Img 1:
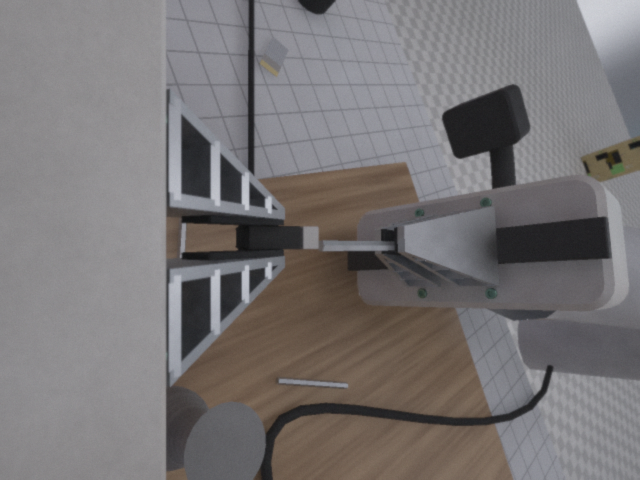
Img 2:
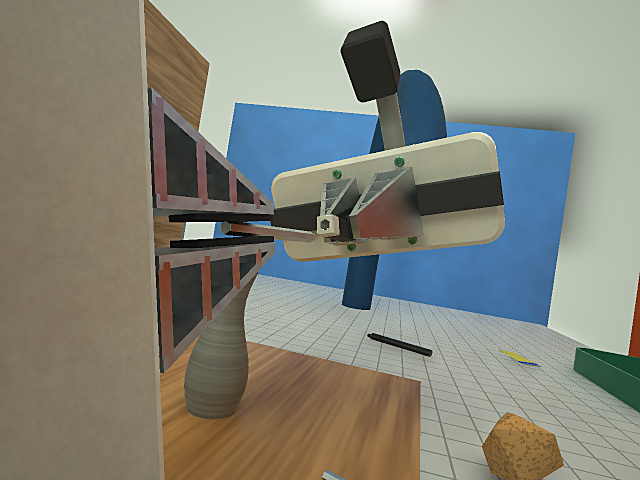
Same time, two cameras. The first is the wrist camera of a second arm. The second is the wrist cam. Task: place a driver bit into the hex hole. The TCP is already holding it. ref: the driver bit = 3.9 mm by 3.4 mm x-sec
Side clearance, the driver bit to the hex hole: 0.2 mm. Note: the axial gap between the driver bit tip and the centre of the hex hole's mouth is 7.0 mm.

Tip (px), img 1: [320, 246]
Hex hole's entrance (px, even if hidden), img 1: [312, 237]
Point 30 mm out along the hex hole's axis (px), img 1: [382, 237]
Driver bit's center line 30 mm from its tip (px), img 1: [380, 245]
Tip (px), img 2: [310, 237]
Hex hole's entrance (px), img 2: [324, 224]
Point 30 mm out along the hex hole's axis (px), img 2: [283, 210]
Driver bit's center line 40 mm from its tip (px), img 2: [242, 229]
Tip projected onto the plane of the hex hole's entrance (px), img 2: [319, 239]
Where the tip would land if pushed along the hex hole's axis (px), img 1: [302, 246]

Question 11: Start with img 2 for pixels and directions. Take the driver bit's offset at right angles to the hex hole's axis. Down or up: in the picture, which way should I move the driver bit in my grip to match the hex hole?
up

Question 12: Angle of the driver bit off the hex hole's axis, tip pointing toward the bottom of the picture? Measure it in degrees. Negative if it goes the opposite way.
-4

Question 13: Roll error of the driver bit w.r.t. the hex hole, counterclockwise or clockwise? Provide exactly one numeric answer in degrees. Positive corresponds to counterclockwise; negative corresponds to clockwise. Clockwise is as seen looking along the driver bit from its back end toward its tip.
-6
